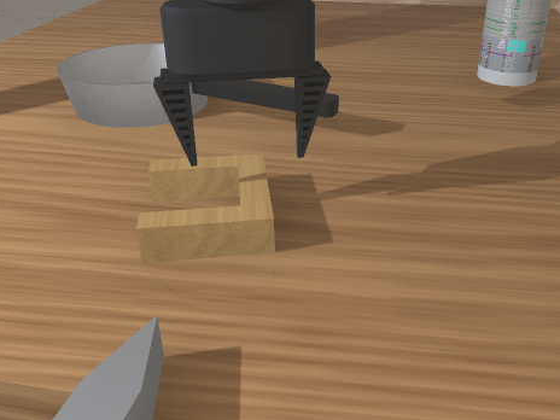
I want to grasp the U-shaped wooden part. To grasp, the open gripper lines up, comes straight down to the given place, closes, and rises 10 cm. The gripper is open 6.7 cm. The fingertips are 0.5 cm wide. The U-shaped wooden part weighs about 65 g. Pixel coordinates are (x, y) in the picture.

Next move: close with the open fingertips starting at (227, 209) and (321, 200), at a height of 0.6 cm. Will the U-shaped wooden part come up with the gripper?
Yes
